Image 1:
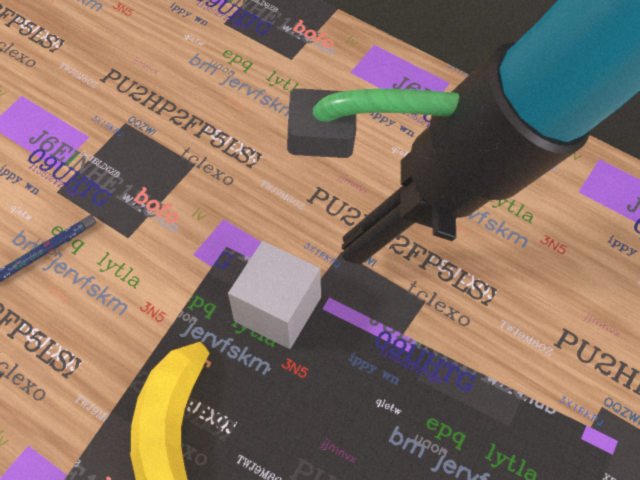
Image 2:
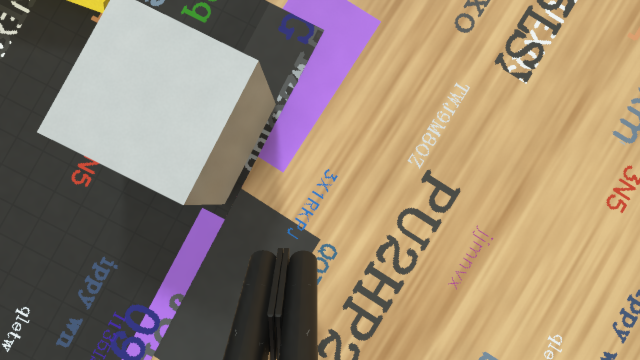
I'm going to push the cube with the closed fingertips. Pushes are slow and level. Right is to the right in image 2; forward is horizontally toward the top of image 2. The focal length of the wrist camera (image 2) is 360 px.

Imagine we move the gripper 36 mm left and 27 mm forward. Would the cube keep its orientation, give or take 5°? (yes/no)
no

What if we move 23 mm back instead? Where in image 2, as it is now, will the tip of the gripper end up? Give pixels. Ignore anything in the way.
(283, 337)

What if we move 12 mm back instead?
(284, 304)

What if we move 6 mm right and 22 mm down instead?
(303, 259)
